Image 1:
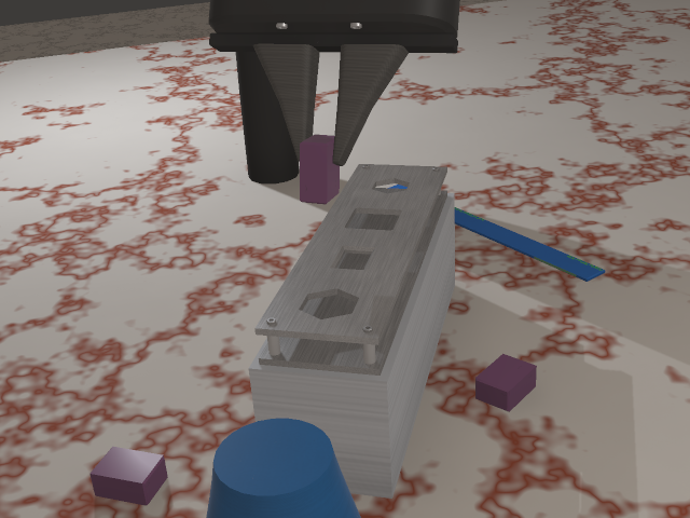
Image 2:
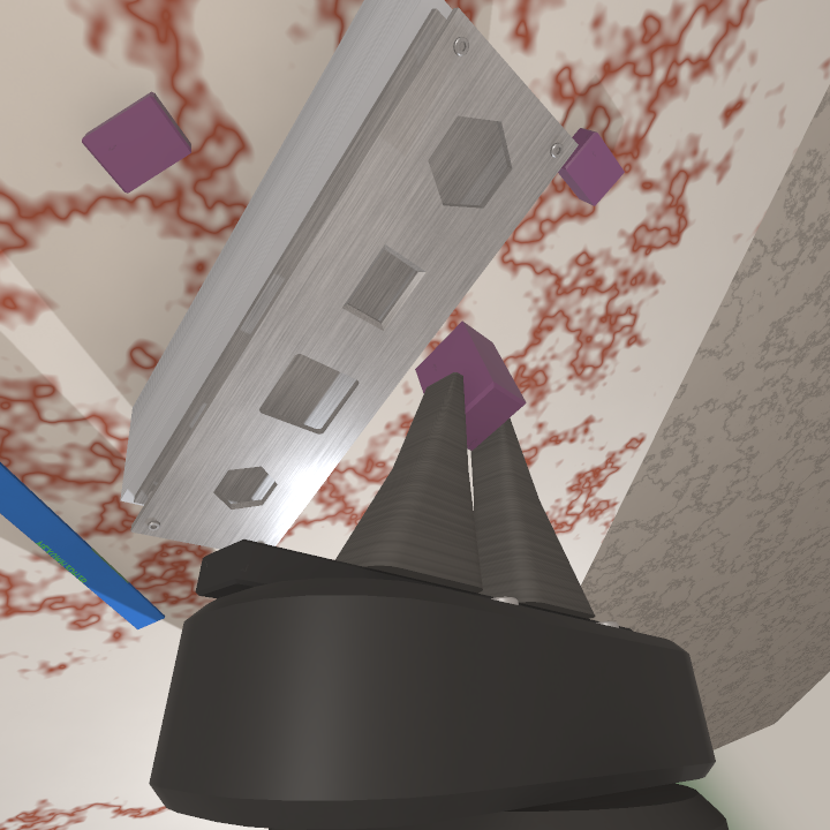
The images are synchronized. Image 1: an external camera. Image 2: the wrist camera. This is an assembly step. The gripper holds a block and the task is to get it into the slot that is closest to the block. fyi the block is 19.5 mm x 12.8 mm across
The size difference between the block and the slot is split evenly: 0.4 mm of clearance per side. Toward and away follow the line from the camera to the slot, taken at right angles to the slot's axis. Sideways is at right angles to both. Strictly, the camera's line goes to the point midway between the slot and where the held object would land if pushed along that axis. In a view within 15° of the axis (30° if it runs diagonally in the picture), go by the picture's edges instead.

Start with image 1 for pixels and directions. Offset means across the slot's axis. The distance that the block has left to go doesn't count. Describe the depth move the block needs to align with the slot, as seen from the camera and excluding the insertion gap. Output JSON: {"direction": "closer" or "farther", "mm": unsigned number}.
{"direction": "closer", "mm": 4}

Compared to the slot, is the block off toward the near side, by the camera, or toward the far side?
Toward the far side, 4 mm.

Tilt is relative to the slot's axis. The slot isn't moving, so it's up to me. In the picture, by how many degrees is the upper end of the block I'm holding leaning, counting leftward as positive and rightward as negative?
-4.6°

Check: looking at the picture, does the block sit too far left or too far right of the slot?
Too far left

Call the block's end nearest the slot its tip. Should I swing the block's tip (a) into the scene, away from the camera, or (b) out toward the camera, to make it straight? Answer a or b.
a

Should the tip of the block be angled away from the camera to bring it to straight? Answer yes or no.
yes

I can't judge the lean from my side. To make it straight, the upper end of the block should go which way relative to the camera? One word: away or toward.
toward
